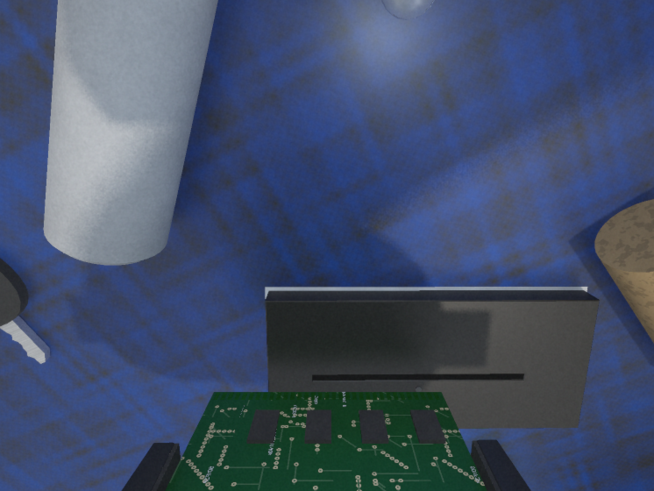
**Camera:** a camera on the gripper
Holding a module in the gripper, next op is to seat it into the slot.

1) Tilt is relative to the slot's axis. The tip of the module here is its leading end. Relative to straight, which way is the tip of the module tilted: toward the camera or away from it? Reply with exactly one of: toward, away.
away
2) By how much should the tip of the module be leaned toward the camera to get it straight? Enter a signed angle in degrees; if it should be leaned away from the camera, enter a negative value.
2.9°
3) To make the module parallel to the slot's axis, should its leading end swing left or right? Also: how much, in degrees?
0.1° left
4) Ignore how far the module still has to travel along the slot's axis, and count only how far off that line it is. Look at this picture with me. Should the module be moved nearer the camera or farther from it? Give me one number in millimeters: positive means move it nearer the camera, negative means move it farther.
-6.2 mm
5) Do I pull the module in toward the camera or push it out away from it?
Push it out away from the camera, 6.2 mm.
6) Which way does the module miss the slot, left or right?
left
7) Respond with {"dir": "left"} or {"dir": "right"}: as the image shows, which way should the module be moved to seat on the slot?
{"dir": "right"}
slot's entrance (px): (419,377)
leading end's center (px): (327,394)
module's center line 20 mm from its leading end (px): (327,441)
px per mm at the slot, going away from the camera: 2.8
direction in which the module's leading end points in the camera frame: [0.00, -0.18, 0.98]
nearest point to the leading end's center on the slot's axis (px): (425,395)
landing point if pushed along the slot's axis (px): (327,376)
